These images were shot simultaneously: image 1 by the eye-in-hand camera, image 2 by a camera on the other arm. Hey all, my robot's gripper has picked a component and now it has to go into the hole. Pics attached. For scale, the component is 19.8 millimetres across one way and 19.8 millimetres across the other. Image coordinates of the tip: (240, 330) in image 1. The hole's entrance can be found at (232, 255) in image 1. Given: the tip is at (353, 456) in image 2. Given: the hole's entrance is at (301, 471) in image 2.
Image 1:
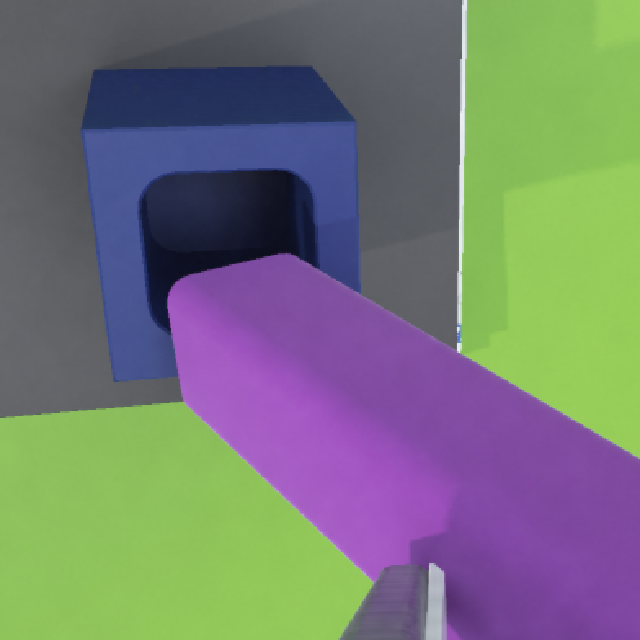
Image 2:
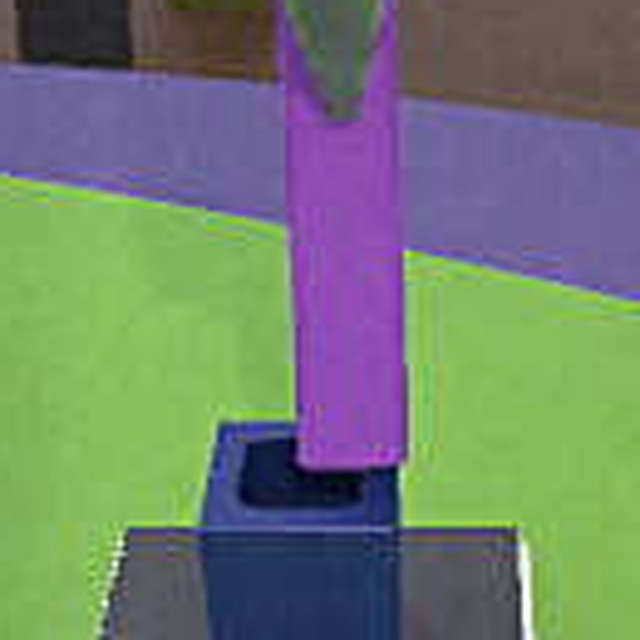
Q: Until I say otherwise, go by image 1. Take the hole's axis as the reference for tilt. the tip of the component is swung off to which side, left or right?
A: left
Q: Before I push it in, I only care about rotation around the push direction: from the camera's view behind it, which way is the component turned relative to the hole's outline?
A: Counterclockwise
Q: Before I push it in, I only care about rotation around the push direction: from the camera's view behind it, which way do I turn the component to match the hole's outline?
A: Clockwise
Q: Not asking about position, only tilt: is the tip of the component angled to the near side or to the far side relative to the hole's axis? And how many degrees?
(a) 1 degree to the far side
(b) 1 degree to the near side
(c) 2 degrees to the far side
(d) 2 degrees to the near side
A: d
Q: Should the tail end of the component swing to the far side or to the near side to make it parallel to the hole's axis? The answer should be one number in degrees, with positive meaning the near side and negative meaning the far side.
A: 2
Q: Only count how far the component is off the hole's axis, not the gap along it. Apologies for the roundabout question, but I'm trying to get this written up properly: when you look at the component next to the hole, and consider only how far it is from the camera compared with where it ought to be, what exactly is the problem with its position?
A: It's too far from the camera
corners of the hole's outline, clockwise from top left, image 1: (136, 176), (312, 169), (319, 326), (154, 339)
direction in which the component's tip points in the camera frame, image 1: [-0.58, -0.36, 0.73]
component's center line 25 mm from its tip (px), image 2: (349, 321)
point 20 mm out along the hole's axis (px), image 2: (295, 379)
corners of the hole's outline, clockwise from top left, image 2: (246, 437), (365, 436), (361, 508), (234, 508)
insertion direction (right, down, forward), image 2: [0.11, 0.75, 0.66]
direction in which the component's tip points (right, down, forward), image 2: [0.06, 0.93, 0.37]
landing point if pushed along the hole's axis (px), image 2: (354, 470)
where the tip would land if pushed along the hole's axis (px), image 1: (239, 321)
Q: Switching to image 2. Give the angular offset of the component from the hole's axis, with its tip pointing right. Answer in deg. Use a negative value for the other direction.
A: -1
